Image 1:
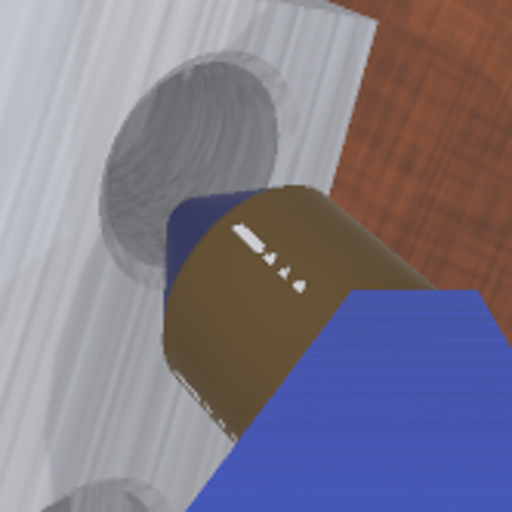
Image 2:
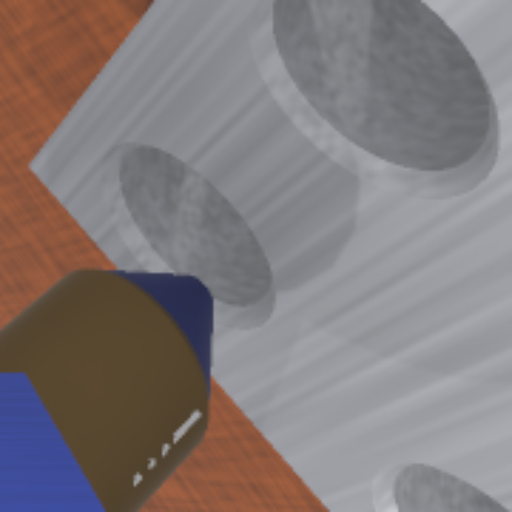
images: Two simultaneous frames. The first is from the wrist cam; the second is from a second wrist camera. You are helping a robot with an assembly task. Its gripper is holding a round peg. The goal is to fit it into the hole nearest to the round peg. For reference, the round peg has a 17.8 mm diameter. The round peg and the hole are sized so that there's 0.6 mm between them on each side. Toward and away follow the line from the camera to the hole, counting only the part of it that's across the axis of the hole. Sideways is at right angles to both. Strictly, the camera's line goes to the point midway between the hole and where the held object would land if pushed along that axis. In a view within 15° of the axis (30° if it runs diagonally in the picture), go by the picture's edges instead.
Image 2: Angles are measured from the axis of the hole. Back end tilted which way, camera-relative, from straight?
Toward the camera.
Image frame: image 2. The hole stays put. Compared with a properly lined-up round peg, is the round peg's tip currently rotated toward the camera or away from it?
The tip is rotated 10° away from the camera.
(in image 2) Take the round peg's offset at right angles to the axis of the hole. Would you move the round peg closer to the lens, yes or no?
No
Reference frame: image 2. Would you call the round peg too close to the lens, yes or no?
Yes
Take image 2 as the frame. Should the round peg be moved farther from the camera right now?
Yes
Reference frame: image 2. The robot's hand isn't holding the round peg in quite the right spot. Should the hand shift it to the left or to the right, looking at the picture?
It should shift it to the left.
